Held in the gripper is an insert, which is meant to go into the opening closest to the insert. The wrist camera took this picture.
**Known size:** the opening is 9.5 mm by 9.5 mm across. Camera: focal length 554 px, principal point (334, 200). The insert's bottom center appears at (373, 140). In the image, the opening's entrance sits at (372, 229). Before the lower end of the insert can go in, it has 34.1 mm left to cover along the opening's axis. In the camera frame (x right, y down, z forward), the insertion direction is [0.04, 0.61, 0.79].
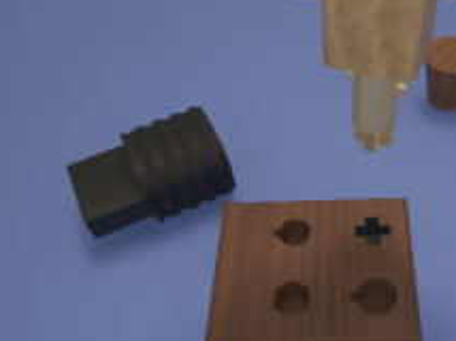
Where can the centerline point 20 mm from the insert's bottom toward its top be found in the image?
(378, 67)

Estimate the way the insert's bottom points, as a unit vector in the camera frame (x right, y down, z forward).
[0.00, 0.67, 0.74]

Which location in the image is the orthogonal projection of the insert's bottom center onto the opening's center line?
(375, 147)

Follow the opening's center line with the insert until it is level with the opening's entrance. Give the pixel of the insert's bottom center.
(371, 223)

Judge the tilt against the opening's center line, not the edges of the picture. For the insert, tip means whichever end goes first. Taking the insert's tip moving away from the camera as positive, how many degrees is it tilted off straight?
-5°

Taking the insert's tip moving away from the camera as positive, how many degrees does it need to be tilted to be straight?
5°

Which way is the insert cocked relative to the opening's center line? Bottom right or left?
left

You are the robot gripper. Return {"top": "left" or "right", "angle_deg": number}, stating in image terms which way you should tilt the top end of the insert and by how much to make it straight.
{"top": "left", "angle_deg": 2}

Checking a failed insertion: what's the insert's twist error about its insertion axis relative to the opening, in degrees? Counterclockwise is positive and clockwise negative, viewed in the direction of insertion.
-19°

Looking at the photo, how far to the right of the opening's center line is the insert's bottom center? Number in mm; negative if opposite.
-0.4
